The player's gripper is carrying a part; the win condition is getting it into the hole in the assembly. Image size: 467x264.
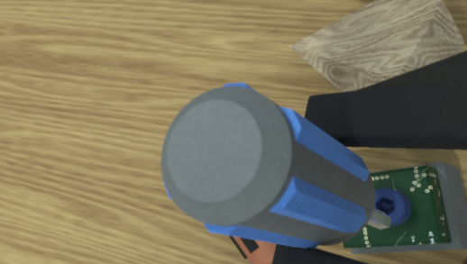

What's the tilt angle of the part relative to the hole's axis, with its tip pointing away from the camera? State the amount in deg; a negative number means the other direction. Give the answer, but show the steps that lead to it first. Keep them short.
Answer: If it were straight, the part would be seen about 17° from end-on
It's seen about 13° from end-on
Its tail end leans 17 - 13 = 4° nearer to the camera, so its tip points further from the camera
Final answer: 4
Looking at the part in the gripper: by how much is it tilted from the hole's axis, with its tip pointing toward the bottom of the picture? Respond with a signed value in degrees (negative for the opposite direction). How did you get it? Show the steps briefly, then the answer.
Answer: Tip at (382, 221)
50 mm back along its center line: (330, 199)
If it were straight, that would be at (311, 214)
The difference has a component of 17.5 px toward the top of the picture
At about 4.35 px/mm, that's 17.5 / 4.35 = 4.0 mm
Its tail end leans asin(4.0 / 50) = 5° that way, so its tip points toward the bottom of the picture
Final answer: 5
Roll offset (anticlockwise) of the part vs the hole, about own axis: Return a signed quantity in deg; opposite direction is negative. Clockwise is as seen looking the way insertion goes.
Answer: -19
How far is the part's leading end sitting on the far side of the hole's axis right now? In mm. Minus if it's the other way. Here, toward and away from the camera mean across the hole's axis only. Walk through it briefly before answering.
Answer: Tip at (382, 221), hole at (384, 206)
Gap along the axis ≈ 14.1 mm
Pushed straight in, it lands at (397, 222)
Its miss has a component of 14.3 px nearer to the camera
Scale that way ≈ 3.46 px/mm
Offset = 14.3 / 3.46 = 4.1 mm
Final answer: -4.1
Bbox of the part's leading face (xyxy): [374, 213, 391, 229]
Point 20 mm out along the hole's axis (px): (362, 203)
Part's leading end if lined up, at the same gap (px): (369, 204)
